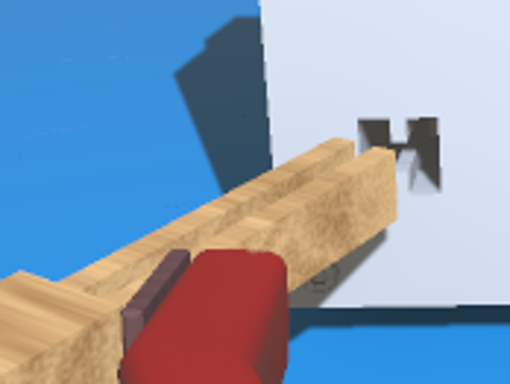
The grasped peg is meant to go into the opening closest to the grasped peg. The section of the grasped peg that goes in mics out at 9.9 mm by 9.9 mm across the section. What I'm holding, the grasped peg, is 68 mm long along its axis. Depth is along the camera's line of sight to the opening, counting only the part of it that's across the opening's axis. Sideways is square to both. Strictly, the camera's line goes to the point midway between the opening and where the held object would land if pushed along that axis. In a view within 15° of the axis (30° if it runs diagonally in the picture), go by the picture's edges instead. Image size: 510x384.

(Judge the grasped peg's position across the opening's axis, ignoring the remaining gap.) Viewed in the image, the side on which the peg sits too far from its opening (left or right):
Left
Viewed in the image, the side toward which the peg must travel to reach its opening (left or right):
Right
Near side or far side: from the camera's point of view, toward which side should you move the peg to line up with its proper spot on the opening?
Near side
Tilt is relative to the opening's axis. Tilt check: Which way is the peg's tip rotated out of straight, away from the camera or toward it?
The tip is rotated 15° toward the camera.
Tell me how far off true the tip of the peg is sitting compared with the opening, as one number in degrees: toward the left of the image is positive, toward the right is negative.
-23°
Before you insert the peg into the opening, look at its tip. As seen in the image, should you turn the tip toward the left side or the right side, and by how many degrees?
The left side, 23 degrees
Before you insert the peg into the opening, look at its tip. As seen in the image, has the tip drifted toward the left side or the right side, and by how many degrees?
The right side, 23 degrees
